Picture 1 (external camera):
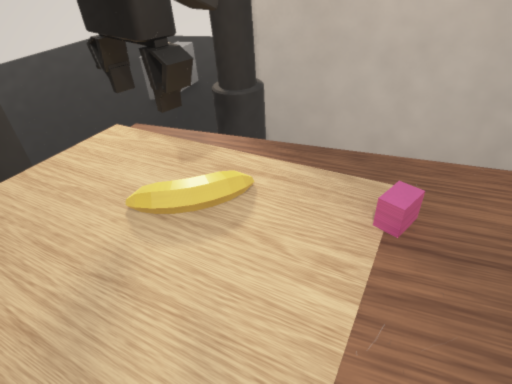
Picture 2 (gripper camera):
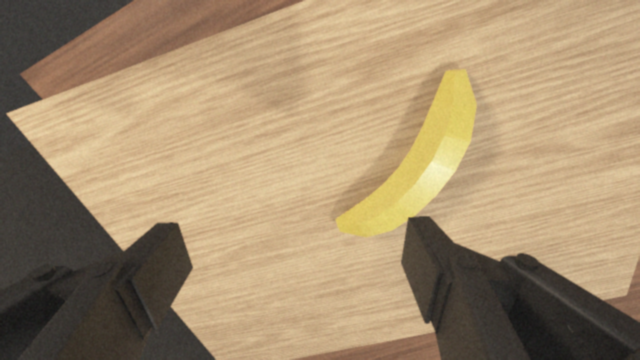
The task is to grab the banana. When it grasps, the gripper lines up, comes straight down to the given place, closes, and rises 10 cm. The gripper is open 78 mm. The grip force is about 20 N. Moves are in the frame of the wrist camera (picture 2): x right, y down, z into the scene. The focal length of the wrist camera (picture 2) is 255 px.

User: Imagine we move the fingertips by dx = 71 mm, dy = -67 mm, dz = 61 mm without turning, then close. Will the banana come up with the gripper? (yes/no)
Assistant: yes

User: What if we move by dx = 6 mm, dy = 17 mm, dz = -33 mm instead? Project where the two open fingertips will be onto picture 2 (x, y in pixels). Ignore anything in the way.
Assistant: (135, 357) and (478, 349)

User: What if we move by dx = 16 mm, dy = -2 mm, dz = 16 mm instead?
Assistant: (245, 230) and (430, 226)
